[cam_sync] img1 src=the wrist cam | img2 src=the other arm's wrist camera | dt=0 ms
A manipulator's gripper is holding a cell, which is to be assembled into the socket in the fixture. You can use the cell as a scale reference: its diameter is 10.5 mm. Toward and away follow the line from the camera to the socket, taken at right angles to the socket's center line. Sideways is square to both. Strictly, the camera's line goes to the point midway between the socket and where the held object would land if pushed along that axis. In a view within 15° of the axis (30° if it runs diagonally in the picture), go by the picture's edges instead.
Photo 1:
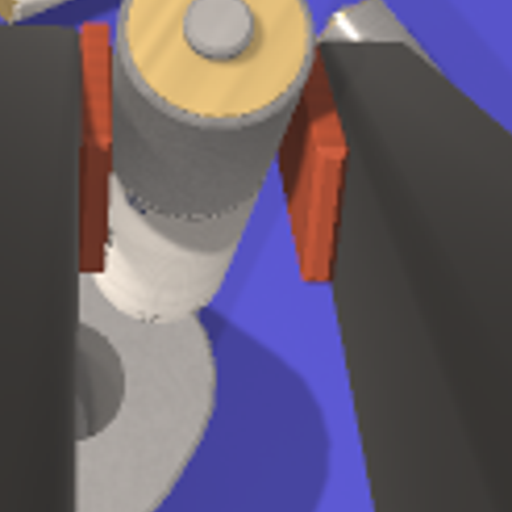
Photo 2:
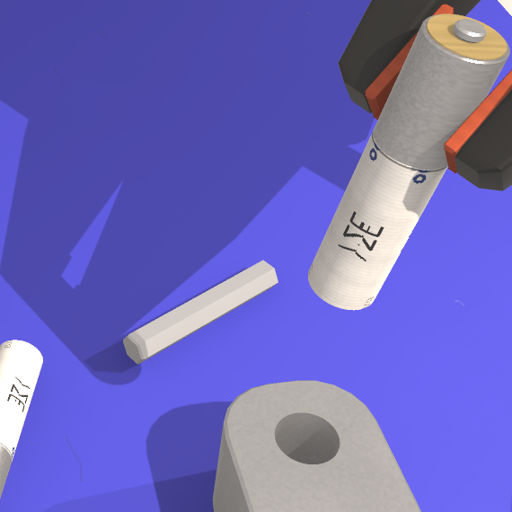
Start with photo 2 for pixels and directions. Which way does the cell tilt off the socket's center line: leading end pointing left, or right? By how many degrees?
Left, 10°

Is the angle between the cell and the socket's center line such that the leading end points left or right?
Left

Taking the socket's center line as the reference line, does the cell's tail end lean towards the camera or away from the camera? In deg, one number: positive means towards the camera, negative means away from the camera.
1
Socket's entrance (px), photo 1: (66, 379)
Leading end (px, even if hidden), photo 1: (158, 254)
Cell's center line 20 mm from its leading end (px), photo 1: (179, 172)
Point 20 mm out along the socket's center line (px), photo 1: (109, 320)
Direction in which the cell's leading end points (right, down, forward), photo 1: [-0.04, 0.44, 0.90]
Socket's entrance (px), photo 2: (307, 437)
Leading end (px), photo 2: (340, 285)
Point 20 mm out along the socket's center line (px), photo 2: (325, 361)
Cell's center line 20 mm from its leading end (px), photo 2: (390, 187)
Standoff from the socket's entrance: 37.0 mm
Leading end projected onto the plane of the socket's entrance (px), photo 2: (304, 437)
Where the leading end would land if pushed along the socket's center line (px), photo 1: (69, 377)

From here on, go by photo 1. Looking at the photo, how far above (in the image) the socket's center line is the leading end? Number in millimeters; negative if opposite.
0.3
